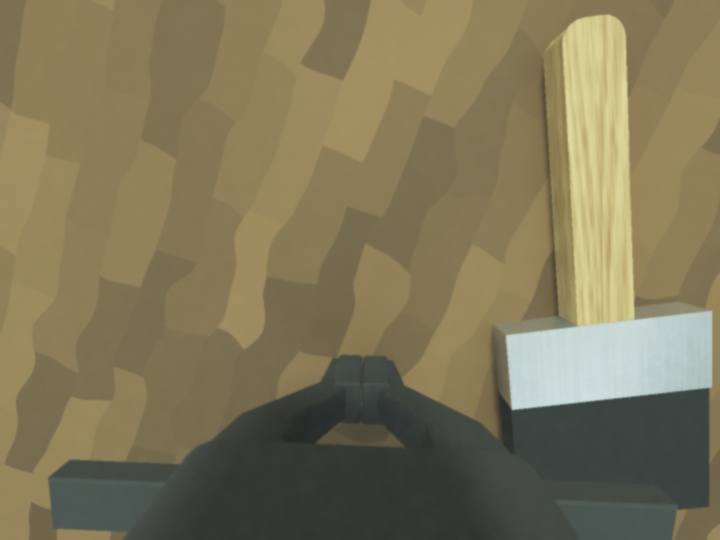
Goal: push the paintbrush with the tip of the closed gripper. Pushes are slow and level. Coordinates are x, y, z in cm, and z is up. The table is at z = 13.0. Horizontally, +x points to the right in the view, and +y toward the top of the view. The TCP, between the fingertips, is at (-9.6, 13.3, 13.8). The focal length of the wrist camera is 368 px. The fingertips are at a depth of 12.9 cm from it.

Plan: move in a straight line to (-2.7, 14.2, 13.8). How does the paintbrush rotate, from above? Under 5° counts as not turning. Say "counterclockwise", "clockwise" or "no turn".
no turn

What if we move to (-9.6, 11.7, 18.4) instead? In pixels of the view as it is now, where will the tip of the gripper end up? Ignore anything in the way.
(359, 523)

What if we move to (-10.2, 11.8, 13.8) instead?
(346, 412)

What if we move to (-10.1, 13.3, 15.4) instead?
(346, 394)

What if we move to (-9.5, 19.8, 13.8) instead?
(367, 182)

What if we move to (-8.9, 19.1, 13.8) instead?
(385, 204)
